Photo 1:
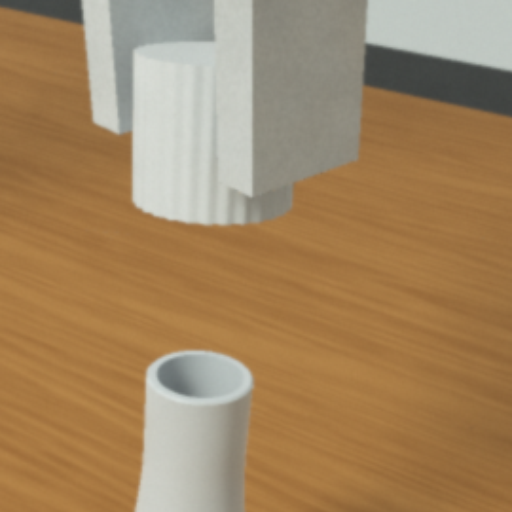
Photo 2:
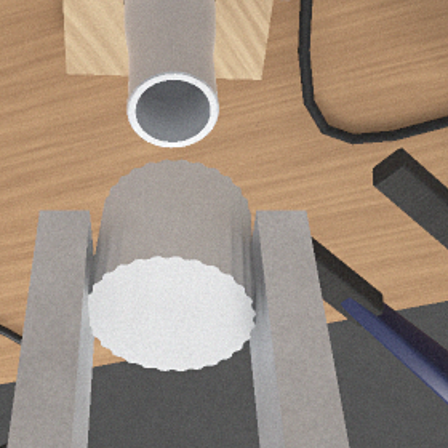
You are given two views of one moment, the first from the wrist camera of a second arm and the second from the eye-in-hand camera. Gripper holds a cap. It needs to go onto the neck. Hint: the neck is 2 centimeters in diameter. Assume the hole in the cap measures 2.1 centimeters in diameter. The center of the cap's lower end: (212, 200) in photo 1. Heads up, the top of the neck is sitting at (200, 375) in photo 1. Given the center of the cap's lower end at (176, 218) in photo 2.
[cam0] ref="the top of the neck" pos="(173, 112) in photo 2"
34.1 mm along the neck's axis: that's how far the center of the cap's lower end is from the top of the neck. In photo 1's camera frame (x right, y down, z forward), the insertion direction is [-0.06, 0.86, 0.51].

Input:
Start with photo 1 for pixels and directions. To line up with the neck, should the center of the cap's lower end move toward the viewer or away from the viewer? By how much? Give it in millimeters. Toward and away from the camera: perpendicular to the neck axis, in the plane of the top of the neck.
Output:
0.0 mm

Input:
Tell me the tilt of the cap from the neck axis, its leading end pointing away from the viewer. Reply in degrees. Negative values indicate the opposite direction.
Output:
-4

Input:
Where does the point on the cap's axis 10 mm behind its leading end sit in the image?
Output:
(214, 141)

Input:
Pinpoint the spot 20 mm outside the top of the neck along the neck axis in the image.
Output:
(206, 277)

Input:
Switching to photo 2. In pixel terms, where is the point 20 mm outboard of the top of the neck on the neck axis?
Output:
(174, 170)

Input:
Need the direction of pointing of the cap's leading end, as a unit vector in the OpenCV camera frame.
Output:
[0.07, -0.63, 0.77]

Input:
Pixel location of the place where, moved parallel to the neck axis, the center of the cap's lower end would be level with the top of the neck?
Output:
(173, 112)

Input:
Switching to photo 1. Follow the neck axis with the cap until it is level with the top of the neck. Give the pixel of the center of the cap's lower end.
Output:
(200, 375)
